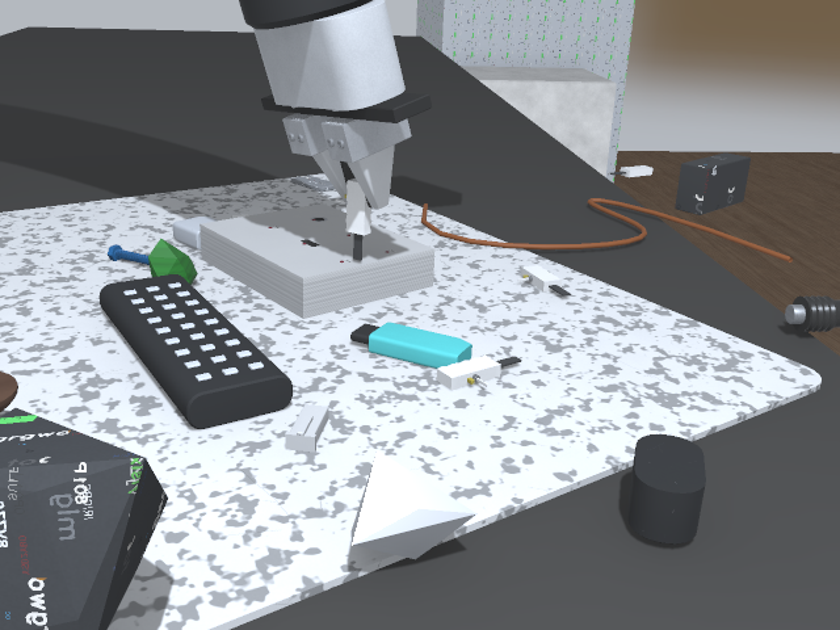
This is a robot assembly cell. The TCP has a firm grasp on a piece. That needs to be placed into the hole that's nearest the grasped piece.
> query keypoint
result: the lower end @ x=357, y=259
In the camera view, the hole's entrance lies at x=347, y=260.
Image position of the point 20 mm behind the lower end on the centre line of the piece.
x=358, y=219
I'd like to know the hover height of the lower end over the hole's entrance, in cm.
0.17 cm
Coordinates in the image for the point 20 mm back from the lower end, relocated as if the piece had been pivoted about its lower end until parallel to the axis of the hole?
x=357, y=219
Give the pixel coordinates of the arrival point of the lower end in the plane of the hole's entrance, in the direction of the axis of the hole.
x=357, y=263
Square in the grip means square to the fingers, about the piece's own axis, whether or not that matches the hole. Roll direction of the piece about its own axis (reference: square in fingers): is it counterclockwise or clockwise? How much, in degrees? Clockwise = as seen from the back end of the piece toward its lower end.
Hard to tell from this view: probably between 13.0 degrees counterclockwise and 77.0 degrees counterclockwise. A closer look or another angle would help.
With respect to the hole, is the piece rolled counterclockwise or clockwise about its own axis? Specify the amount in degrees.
Can't tell exactly from this view: somewhere between 6.0 degrees counterclockwise and 70.0 degrees counterclockwise. A closer look or another angle would help.
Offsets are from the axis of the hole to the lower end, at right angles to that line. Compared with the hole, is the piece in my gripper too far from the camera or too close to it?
It's too close to the camera.
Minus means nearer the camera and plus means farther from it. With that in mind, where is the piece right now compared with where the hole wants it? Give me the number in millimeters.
-3.2 mm
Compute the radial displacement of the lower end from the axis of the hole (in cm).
0.56 cm
